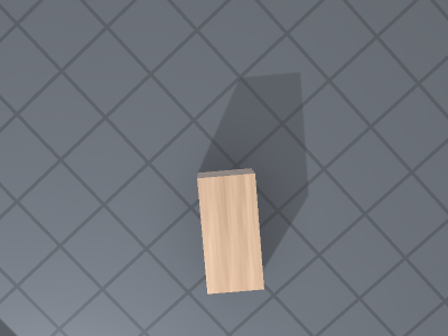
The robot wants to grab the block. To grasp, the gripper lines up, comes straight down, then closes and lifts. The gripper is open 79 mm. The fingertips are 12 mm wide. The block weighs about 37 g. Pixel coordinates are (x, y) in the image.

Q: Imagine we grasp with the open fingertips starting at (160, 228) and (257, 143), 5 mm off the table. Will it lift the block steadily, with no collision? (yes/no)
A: no
